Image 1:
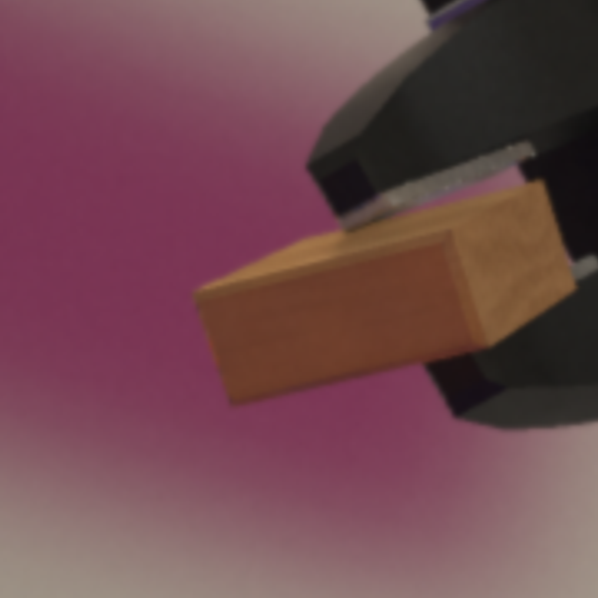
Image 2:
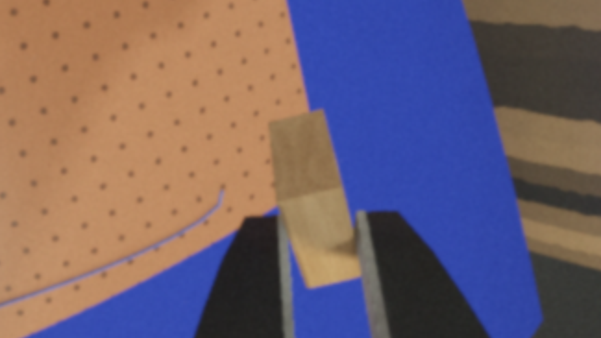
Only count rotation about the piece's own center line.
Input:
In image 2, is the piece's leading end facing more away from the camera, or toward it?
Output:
Away
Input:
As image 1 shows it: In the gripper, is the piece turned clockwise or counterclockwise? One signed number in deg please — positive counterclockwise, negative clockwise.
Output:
-15
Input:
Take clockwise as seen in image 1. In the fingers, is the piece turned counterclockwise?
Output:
No
